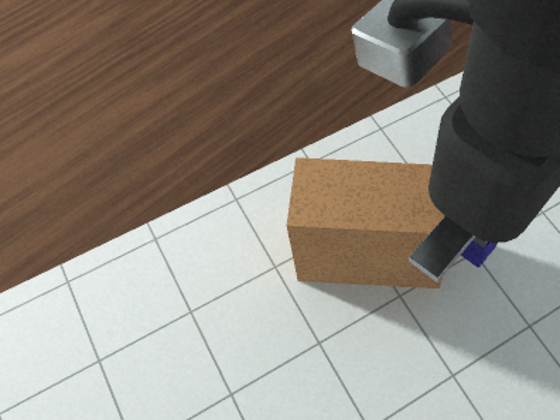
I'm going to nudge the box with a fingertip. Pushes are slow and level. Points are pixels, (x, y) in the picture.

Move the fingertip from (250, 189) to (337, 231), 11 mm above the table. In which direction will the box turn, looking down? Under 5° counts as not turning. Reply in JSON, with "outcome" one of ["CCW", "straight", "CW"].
{"outcome": "straight"}
